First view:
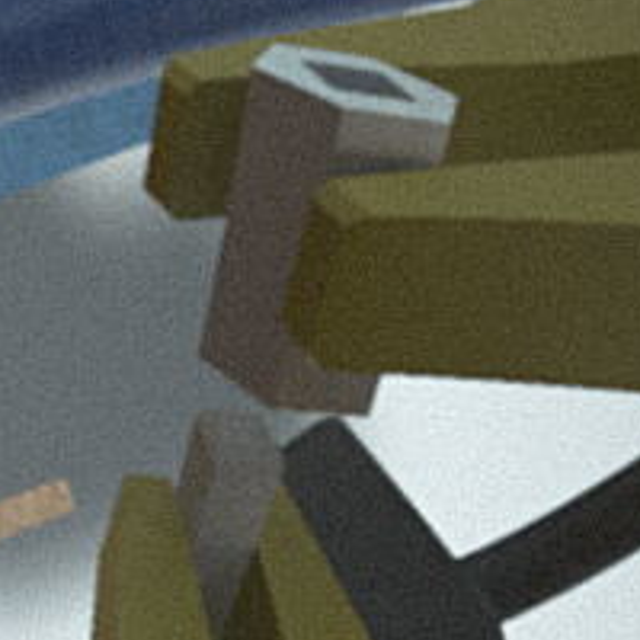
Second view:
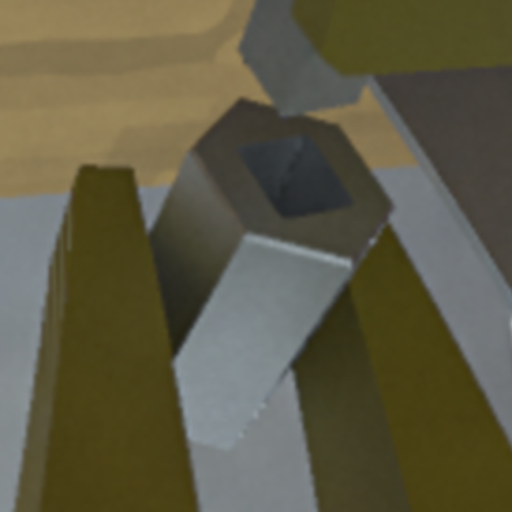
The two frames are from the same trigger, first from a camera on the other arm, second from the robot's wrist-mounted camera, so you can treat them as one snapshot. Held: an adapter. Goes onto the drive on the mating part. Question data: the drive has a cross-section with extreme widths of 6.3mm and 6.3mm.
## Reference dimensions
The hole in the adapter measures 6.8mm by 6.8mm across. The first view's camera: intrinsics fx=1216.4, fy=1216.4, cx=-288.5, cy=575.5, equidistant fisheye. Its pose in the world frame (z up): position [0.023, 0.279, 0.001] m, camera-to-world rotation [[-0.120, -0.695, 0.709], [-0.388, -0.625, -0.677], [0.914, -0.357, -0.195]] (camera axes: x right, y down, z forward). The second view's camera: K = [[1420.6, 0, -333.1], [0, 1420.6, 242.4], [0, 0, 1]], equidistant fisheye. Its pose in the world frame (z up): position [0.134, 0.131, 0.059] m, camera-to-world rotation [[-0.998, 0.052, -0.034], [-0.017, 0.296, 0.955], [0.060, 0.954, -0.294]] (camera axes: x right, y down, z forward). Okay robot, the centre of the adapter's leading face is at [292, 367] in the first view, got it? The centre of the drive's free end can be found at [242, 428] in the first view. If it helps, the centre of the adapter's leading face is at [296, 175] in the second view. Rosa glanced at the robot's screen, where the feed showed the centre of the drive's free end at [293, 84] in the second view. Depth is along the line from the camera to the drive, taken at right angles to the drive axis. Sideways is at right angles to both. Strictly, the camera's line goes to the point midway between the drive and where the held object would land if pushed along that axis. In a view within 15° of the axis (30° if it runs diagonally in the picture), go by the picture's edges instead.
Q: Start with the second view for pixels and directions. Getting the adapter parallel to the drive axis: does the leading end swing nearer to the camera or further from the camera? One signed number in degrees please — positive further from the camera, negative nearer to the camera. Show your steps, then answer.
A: Leading end at [296, 175]
20 mm back along its center line: [199, 347]
If it were straight, that would be at [212, 342]
The difference has a component of 10.8 px nearer to the camera
At about 9.85 px/mm, that's 10.8 / 9.85 = 1.1 mm
Its back end leans asin(1.1 / 20) = 3° that way, so its leading end points further from the camera
Answer: -3
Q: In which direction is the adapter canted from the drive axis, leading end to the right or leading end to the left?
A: Right
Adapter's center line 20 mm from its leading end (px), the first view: [350, 121]
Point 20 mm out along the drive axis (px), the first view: [301, 210]
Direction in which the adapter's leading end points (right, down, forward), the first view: [0.02, 0.76, 0.65]
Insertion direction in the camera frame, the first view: [0.03, 0.71, 0.70]
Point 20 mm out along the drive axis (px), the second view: [208, 273]
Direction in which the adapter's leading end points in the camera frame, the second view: [0.06, -0.63, -0.77]
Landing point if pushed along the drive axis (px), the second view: [333, 97]
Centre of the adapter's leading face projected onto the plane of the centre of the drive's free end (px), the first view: [268, 447]
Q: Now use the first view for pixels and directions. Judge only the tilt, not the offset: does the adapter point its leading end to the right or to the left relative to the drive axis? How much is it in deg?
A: Right, 1 degree
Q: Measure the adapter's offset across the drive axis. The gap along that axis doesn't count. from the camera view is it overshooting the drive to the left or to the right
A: to the right
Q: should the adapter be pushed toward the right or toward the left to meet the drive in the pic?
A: toward the left
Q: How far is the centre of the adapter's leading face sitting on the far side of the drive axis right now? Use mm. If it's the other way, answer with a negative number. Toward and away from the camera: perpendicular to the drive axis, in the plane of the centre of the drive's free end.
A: -1.3
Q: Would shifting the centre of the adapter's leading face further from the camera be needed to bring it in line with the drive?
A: Yes
